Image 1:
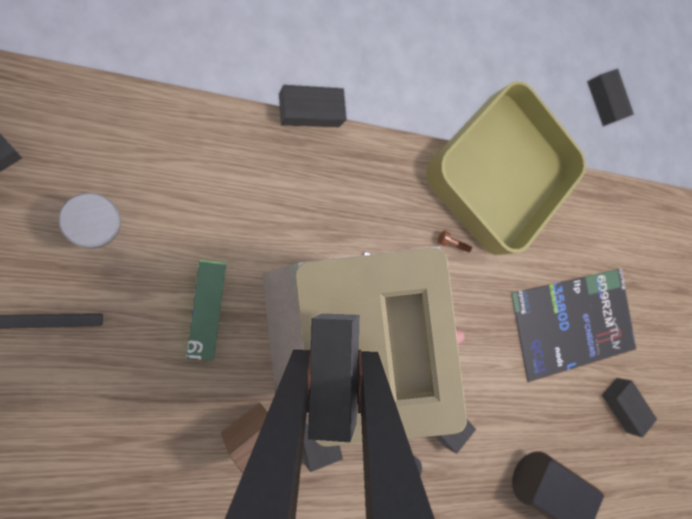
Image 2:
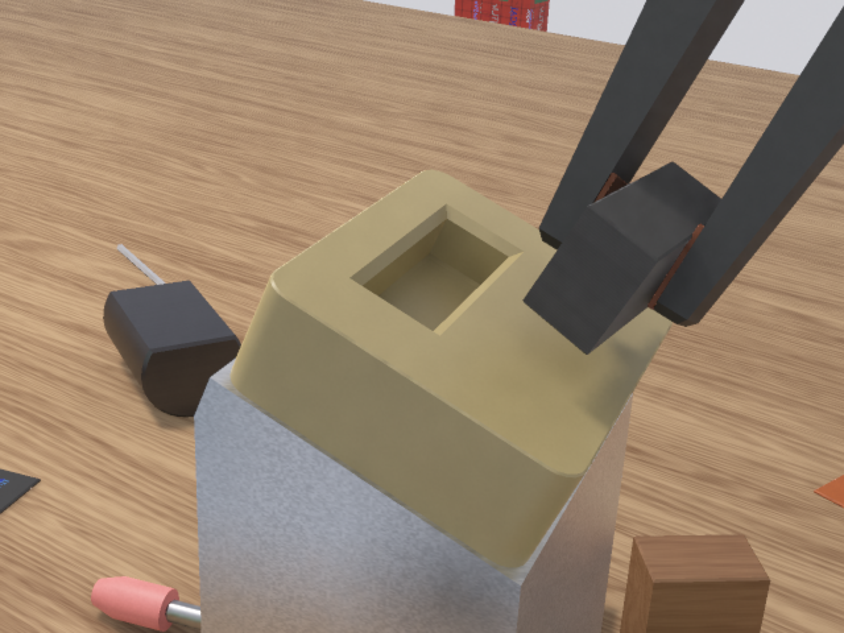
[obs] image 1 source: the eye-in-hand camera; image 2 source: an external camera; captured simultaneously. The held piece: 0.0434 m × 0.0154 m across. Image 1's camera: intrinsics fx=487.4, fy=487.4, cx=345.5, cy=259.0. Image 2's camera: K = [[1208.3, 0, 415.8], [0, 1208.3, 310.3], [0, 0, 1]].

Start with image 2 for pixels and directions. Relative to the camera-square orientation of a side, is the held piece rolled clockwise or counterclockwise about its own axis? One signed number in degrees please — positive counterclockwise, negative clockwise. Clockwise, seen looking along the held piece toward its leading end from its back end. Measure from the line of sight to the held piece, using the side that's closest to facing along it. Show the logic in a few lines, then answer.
Across its leading end, its midline runs from (570, 273) to (628, 320)
Square to the camera, that would run from (569, 275) to (629, 318)
So it's rolled about 8° clockwise
Answer: -8
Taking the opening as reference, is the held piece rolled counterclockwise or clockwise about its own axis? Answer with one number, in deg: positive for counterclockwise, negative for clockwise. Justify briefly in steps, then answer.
Across its leading end, its midline runs from (570, 273) to (628, 320)
Matched to the opening, that would run from (569, 275) to (629, 318)
So it's rolled about 8° clockwise
Answer: -8
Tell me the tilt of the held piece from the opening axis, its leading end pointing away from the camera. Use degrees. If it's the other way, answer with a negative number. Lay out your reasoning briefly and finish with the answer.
If it were straight, the held piece would be seen about 64° from end-on
It's seen about 64° from end-on
Its back end leans 64 - 64 = 0°
Answer: 0
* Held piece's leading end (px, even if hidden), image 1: (339, 367)
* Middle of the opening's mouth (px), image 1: (409, 347)
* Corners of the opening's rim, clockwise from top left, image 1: (385, 297), (422, 293), (435, 397), (397, 401)
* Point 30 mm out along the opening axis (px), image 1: (417, 359)
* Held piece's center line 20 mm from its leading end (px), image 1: (331, 378)
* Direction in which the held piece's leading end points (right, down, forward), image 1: [0.12, 0.03, 0.99]
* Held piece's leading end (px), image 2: (599, 297)
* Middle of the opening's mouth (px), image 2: (443, 263)
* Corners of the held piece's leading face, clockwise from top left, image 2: (524, 303), (611, 248), (664, 291), (585, 354)
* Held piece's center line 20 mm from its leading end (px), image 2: (656, 219)
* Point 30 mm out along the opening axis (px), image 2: (507, 138)
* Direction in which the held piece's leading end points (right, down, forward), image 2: [-0.45, 0.72, 0.52]
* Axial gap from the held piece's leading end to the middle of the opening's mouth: 10.1 mm
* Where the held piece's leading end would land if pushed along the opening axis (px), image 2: (575, 336)
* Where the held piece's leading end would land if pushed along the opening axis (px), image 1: (340, 363)
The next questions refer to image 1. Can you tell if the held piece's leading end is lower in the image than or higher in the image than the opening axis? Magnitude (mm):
Lower, 7.0 mm
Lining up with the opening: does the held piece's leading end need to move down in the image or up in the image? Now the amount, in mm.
Up, 7.0 mm
